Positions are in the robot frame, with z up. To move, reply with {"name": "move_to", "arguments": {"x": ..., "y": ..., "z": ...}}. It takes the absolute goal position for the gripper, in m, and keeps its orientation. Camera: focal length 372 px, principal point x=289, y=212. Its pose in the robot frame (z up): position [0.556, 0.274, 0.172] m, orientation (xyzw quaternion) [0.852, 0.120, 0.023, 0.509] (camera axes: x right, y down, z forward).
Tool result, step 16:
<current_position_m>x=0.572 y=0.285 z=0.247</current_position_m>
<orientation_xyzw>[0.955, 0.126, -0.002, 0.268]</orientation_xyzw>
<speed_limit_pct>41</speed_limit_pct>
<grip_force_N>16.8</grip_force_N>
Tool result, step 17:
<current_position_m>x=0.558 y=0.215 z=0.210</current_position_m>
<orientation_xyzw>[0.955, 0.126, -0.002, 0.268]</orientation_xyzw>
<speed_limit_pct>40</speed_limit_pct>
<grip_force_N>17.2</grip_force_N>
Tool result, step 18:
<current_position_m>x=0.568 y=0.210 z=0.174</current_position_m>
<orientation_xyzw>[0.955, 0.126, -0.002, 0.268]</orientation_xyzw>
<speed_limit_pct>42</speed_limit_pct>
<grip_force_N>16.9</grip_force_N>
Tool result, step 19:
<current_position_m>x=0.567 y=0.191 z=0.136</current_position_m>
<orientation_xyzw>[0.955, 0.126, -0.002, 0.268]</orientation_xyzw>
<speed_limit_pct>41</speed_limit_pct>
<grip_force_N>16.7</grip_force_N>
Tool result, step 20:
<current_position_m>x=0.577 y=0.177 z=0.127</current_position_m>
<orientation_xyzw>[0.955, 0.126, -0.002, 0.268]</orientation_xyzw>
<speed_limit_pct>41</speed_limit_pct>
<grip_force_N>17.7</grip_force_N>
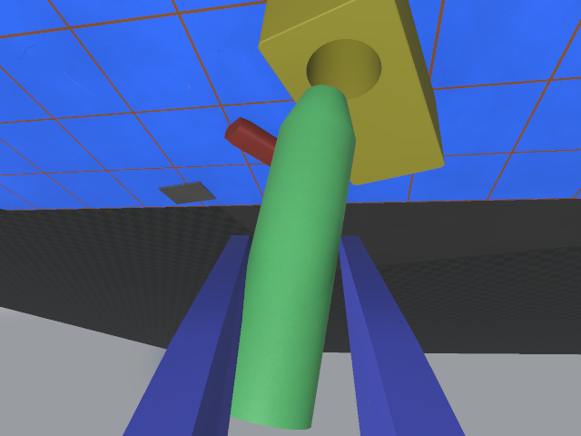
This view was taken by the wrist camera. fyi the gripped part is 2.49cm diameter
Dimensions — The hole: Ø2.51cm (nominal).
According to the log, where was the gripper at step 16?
x=0.572 y=0.285 z=0.247
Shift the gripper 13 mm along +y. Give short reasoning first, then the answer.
Now at x=0.577 y=0.177 z=0.127
Move by x=0.000 y=0.013 z=0.000
x: 0.577 + 0.000 = 0.577
y: 0.177 + 0.013 = 0.190
z: 0.127 + 0.000 = 0.127
Answer: {"name": "move_to", "arguments": {"x": 0.577, "y": 0.190, "z": 0.127}}
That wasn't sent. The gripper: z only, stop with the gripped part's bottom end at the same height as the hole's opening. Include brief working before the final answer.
Now at x=0.577 y=0.177 z=0.127
Move by x=0.000 y=0.000 z=-0.009
x: 0.577 + 0.000 = 0.577
y: 0.177 + 0.000 = 0.177
z: 0.127 - 0.009 = 0.118
Answer: {"name": "move_to", "arguments": {"x": 0.577, "y": 0.177, "z": 0.118}}
